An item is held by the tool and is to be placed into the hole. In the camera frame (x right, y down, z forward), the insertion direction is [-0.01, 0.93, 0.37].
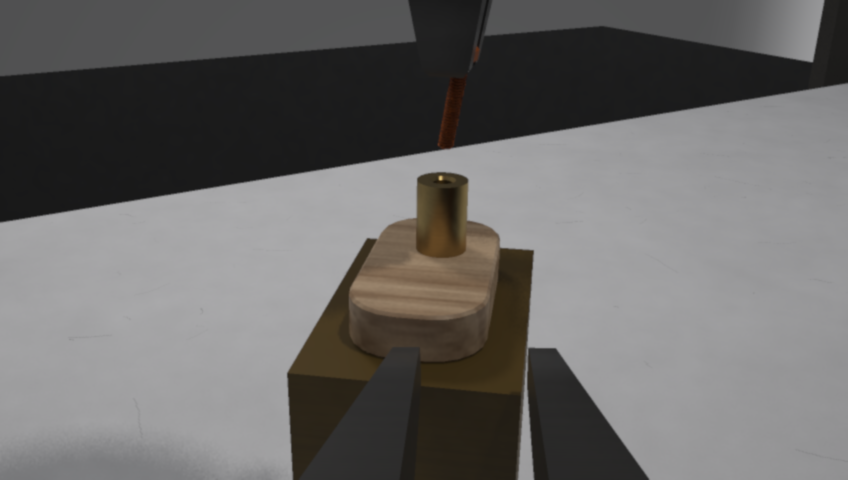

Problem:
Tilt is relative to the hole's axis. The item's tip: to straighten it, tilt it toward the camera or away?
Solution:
Toward, by 20°.

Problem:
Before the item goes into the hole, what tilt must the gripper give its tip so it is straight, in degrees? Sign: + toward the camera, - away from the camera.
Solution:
+20°

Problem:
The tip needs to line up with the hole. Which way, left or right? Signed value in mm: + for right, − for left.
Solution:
-0.4

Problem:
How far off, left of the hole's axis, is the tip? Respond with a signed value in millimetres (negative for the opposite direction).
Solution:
-0.4

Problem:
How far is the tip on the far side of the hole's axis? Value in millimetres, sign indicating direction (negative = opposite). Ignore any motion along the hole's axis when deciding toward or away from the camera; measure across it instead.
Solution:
-0.6

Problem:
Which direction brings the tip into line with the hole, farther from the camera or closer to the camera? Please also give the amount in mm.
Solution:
farther, 0.6 mm

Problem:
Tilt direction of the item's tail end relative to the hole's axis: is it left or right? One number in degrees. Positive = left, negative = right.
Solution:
-8

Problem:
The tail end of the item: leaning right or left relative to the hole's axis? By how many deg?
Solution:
right, 8 deg
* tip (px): (445, 145)
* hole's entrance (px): (442, 179)
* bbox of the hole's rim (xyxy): [432, 176, 452, 182]
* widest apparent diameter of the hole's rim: 20 px
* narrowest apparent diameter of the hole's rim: 6 px
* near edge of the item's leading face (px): (445, 150)
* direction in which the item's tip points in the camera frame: [-0.14, 0.74, 0.66]

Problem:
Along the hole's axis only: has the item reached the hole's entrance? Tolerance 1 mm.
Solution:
no
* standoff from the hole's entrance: 7.0 mm
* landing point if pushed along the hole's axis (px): (444, 180)
